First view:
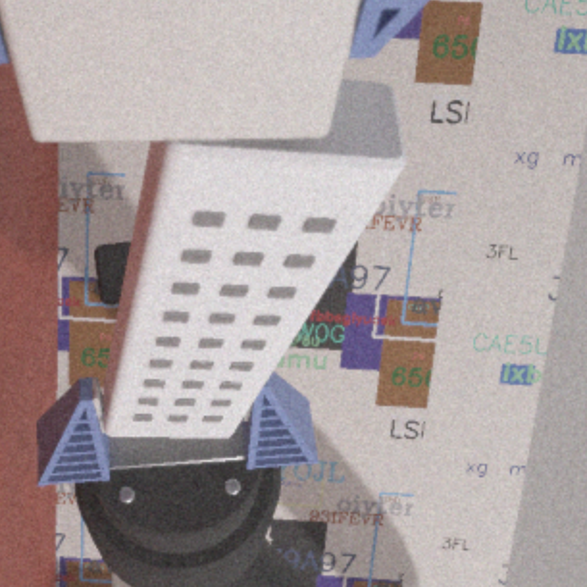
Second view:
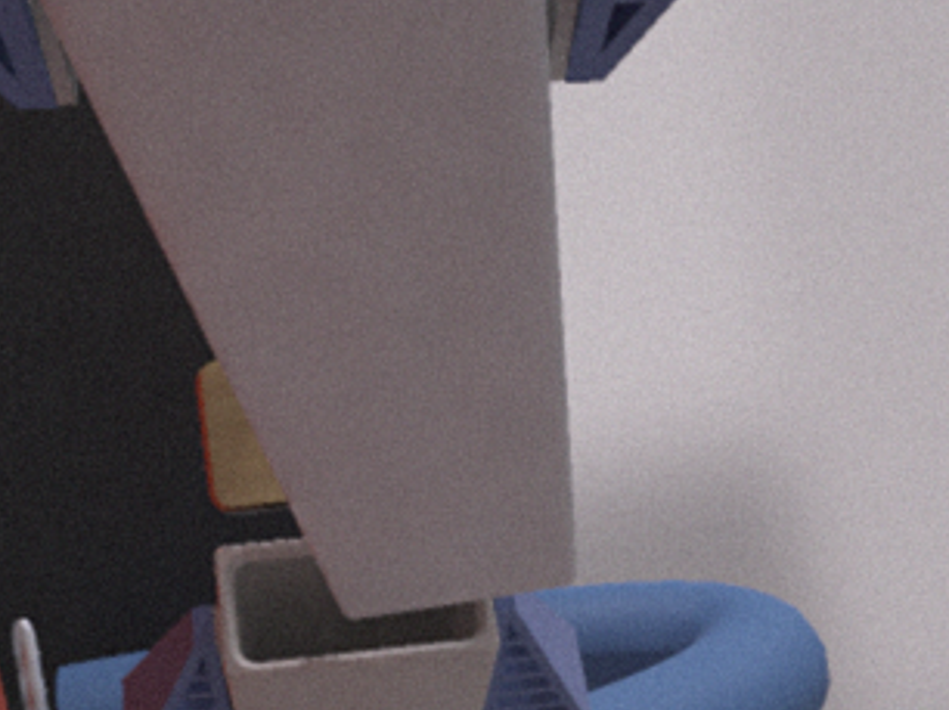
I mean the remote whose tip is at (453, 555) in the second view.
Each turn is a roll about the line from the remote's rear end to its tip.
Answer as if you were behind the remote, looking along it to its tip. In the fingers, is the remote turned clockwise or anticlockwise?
Anticlockwise
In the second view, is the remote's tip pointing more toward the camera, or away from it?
Away
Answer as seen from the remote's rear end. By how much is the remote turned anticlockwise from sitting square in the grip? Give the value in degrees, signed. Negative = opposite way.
2.6
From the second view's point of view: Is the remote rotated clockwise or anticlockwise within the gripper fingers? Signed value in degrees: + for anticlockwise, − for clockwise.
2.6
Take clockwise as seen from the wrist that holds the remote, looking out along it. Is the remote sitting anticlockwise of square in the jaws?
Yes
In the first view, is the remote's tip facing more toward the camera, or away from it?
Toward
